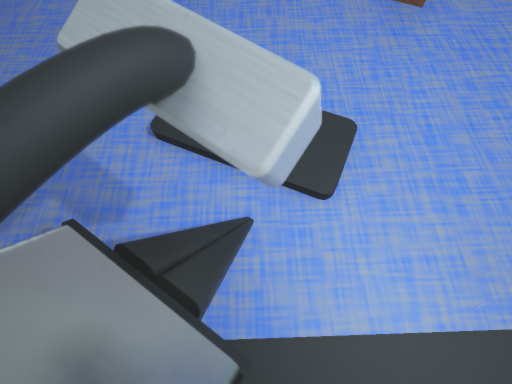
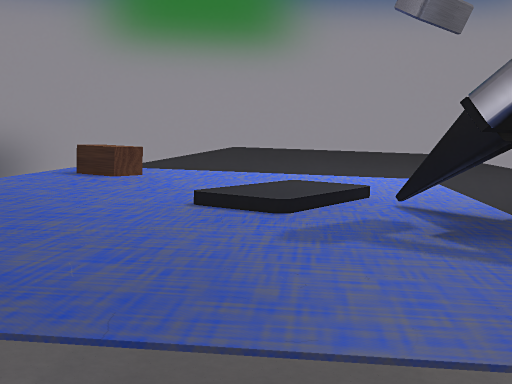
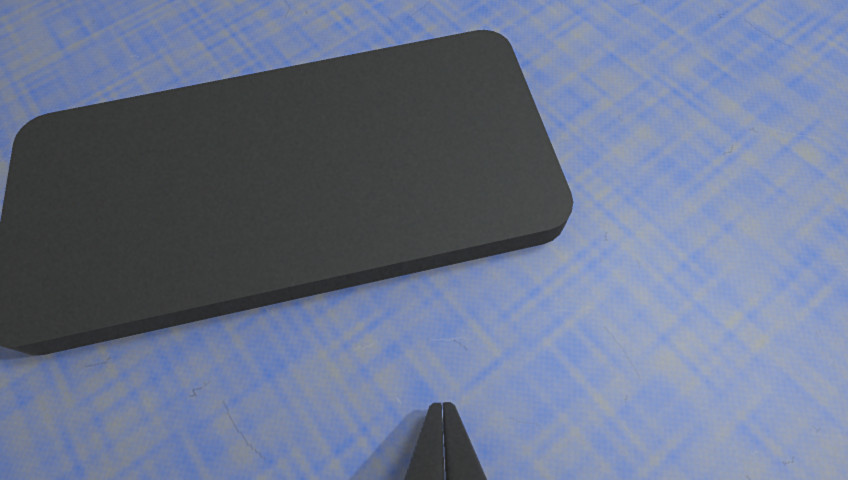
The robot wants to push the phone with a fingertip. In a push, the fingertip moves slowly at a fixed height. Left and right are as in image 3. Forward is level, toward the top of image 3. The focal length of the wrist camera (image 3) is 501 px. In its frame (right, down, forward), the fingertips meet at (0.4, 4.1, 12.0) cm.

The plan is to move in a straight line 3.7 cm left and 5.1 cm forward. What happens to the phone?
It slides along with almost no turn.
